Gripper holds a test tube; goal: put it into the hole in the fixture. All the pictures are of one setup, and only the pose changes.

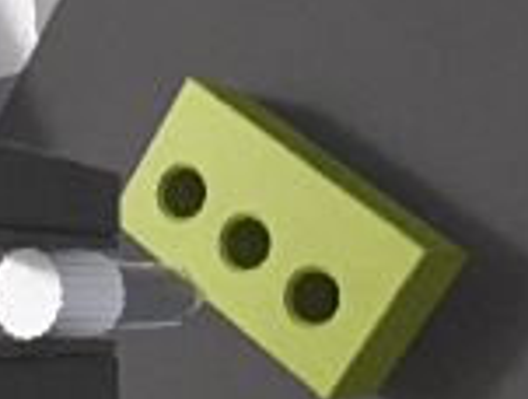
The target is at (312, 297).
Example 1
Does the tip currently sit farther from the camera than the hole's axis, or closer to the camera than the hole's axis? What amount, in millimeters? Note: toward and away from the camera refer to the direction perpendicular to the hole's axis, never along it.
0.0 mm
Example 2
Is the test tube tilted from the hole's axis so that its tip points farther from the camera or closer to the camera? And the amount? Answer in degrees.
0°

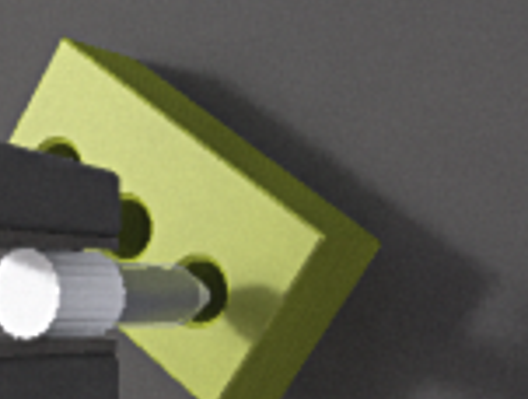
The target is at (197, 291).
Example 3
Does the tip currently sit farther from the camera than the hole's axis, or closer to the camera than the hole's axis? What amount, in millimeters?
2.2 mm closer
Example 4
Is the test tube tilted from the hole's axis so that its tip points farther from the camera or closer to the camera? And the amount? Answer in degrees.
2° closer

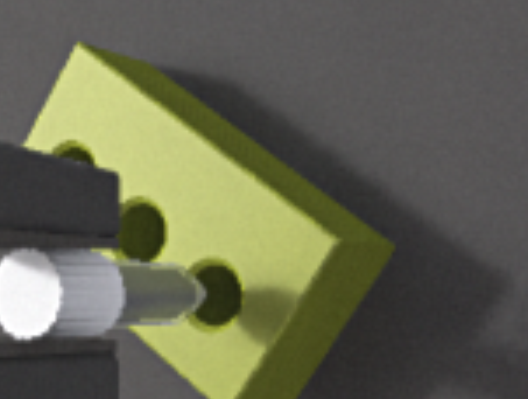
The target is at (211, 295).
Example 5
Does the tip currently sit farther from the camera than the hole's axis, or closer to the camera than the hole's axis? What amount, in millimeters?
0.3 mm farther
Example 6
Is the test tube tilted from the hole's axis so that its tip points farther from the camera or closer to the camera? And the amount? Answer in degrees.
0°

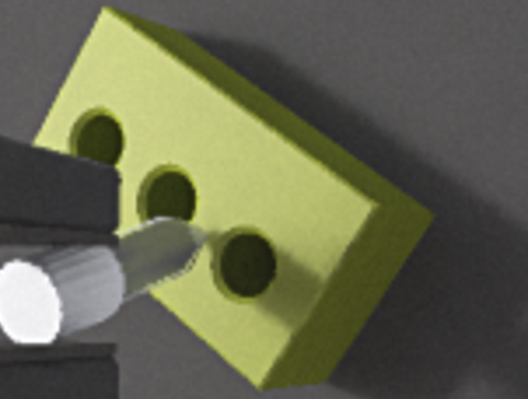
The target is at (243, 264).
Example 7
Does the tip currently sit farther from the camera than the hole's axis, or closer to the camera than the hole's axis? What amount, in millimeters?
7.7 mm farther
